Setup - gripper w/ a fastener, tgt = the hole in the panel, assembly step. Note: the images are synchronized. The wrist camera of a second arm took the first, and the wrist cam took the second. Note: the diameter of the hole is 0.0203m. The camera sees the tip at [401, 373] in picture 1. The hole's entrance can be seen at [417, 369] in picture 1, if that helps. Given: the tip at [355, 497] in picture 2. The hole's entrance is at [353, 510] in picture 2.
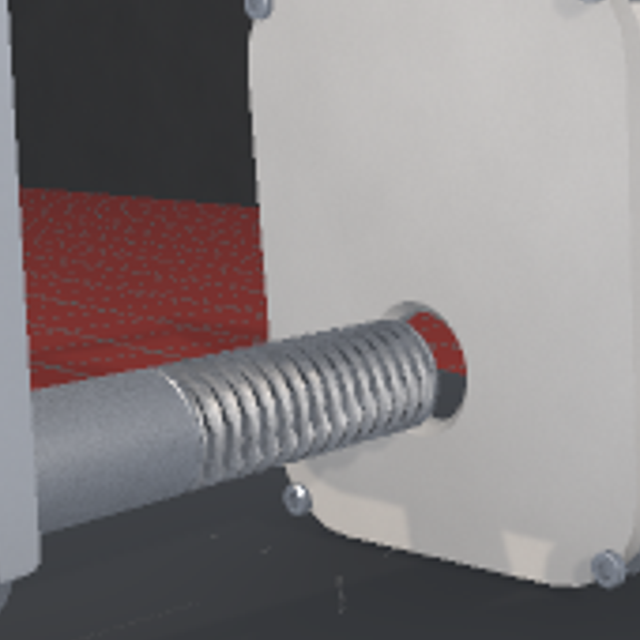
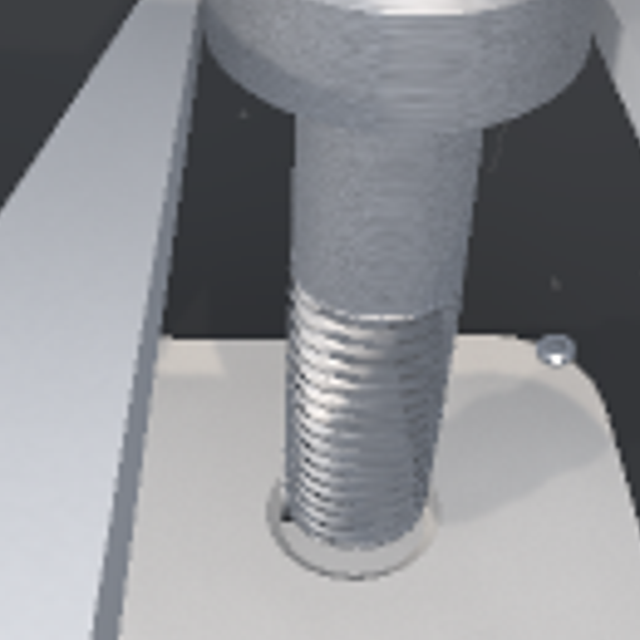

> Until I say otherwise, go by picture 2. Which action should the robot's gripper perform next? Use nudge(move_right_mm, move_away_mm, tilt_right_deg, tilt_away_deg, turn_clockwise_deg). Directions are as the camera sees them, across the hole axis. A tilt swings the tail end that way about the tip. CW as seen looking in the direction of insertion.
nudge(0.0, 0.0, 0, -1, 0)
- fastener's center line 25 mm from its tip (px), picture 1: [285, 401]
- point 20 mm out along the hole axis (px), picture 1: [329, 389]
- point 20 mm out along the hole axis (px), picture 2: [360, 431]
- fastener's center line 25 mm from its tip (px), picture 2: [366, 389]
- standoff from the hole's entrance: 3.7 mm
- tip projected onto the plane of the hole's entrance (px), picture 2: [353, 510]
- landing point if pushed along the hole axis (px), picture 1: [417, 369]
